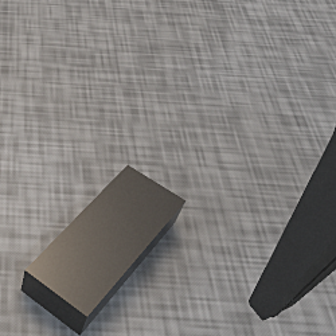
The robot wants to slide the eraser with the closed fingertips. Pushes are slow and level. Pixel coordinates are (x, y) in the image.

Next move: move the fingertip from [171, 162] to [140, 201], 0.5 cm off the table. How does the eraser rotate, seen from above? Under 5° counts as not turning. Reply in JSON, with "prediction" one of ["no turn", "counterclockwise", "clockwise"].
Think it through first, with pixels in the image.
In the image, it goes mostly down.
The center of mass is at [105, 244].
The push's line passes through the center of mass.
Pushing down, through the center of mass, slides it with almost no turn.
Answer: {"prediction": "no turn"}
